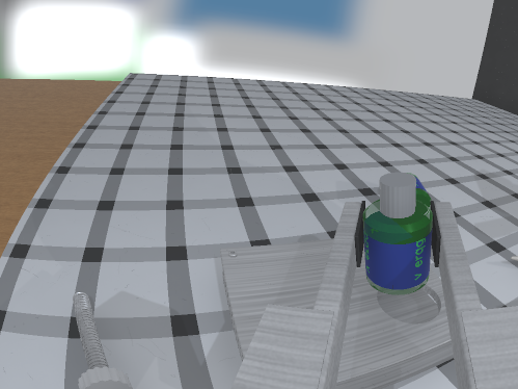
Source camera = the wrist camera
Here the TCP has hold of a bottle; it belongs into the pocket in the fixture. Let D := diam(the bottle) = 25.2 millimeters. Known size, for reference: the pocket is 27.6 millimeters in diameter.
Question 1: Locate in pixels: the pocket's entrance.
(409, 299)
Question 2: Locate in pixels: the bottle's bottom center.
(397, 277)
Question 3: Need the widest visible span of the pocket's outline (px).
65 px
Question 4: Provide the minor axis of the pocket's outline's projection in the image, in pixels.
43 px
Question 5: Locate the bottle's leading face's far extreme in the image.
(402, 261)
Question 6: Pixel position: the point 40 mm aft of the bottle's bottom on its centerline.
(397, 190)
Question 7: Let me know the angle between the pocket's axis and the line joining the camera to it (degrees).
47°
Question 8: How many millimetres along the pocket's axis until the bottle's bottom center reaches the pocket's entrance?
10.2 mm
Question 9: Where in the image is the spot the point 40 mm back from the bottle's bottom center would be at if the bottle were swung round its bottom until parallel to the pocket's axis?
(420, 192)
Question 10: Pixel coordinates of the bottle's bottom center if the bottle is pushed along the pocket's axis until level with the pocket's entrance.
(392, 294)
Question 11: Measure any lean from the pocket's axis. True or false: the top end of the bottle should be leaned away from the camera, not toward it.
True
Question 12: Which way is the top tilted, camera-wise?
Toward the camera.
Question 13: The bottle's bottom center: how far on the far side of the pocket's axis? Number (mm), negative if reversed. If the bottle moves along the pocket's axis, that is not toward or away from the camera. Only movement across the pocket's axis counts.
0.2
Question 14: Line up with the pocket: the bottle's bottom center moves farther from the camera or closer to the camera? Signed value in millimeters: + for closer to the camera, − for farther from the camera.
0.2
